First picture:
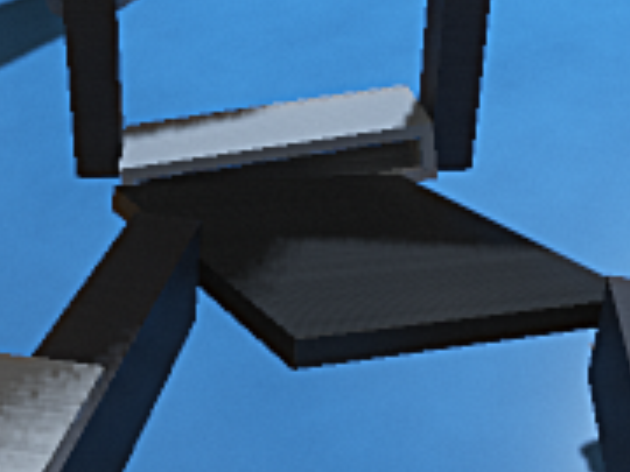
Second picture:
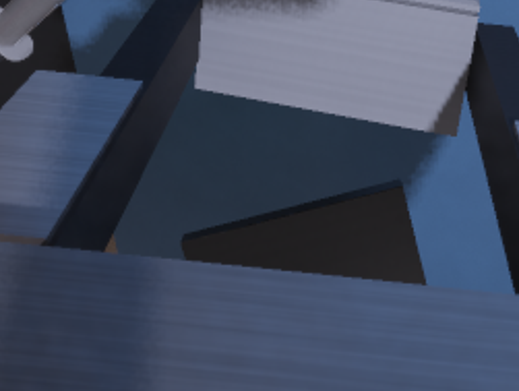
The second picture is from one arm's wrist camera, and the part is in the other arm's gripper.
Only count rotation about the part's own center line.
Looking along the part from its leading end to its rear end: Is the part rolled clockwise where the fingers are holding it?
Yes
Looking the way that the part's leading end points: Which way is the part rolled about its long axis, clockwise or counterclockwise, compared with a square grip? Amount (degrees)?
Counterclockwise, 2.1 degrees
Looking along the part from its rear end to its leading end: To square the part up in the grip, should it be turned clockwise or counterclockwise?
Clockwise
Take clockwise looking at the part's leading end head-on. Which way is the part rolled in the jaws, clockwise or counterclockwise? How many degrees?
Clockwise, 2.1 degrees
